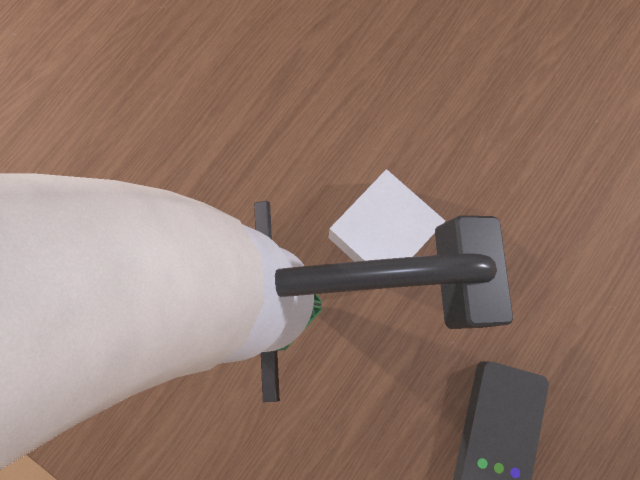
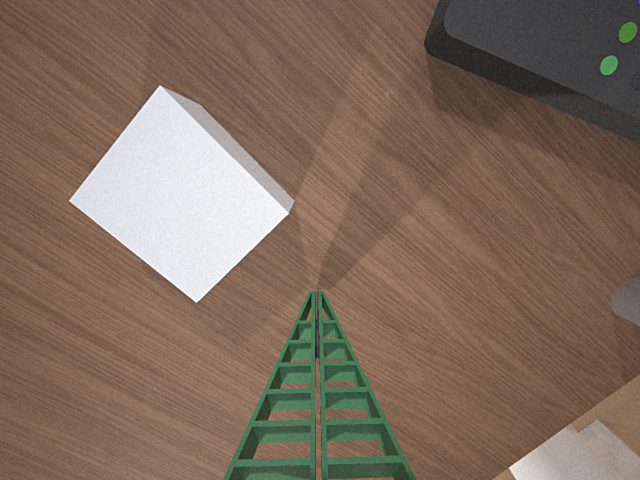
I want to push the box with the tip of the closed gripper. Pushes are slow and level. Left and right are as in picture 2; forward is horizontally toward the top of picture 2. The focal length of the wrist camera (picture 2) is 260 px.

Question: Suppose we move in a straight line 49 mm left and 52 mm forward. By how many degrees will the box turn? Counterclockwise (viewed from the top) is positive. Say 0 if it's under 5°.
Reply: 0
